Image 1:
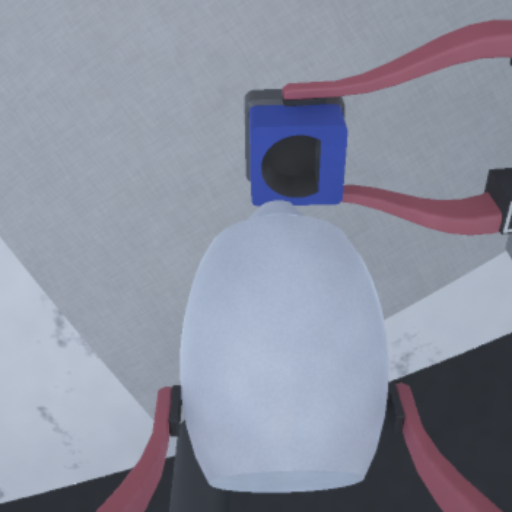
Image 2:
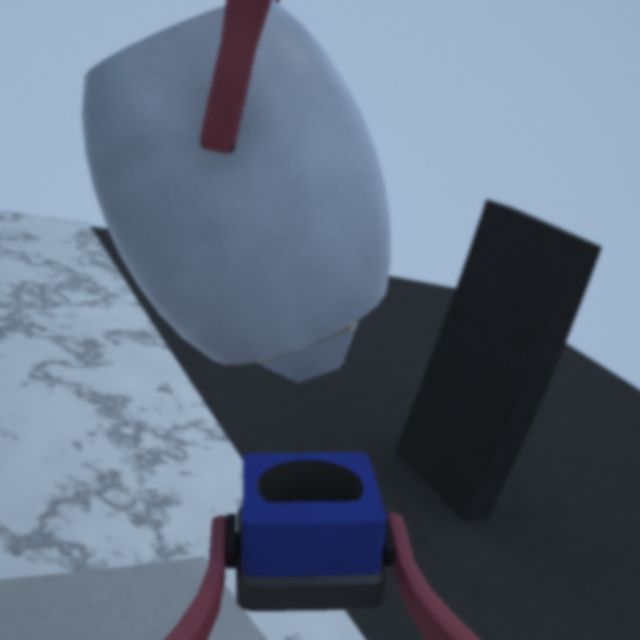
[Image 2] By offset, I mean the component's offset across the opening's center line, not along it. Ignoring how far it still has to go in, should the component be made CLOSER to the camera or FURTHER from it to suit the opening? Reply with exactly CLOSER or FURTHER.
CLOSER
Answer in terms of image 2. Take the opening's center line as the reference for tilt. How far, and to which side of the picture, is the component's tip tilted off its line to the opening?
22° to the right
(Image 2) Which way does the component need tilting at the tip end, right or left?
Left
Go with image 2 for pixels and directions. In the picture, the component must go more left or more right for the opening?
More left
